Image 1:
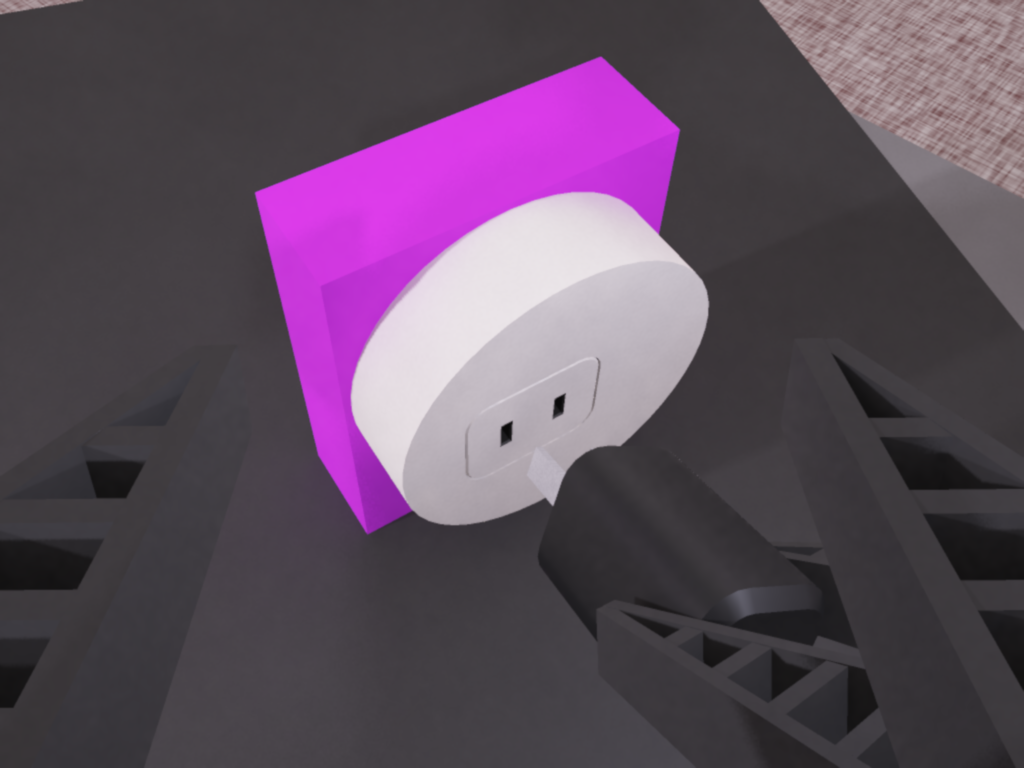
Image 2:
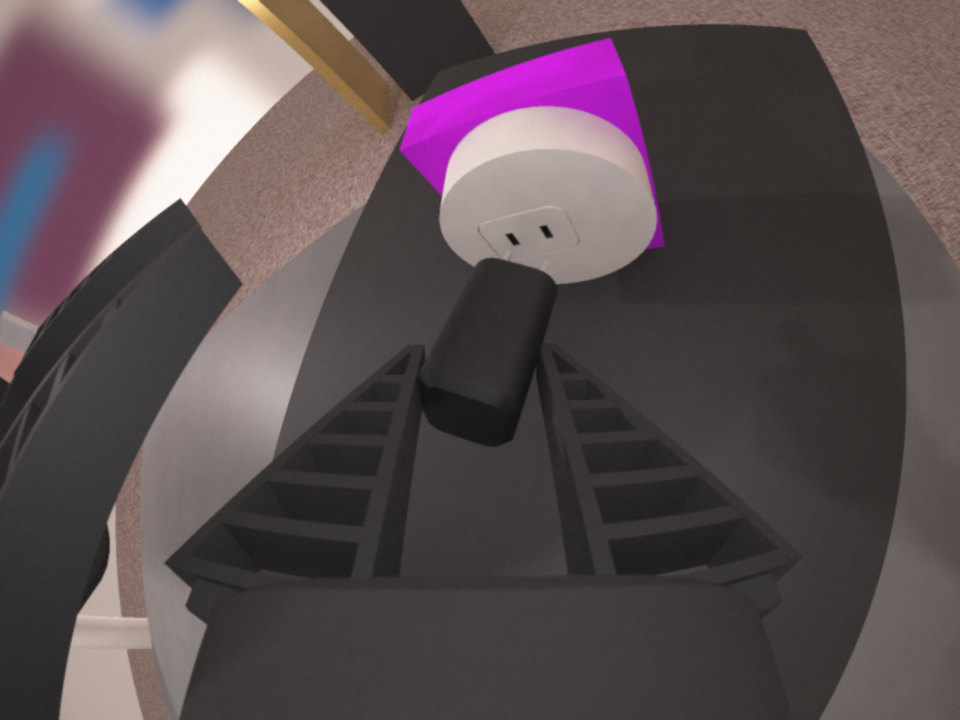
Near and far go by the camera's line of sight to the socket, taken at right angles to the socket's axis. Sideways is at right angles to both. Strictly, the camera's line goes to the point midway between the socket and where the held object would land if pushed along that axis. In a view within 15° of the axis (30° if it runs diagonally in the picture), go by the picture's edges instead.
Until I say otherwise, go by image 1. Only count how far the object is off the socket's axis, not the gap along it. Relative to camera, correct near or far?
Far
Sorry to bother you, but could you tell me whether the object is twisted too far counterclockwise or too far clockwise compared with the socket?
Clockwise
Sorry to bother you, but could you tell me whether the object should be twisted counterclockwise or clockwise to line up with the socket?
Counterclockwise
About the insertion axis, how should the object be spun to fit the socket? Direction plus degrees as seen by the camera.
CCW 28.0°
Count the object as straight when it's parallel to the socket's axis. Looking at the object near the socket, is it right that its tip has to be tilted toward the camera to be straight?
Yes
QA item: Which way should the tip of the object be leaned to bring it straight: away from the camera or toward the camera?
The tip should be leaned 22.4° toward the camera.
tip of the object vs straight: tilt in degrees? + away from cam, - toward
+22.4°
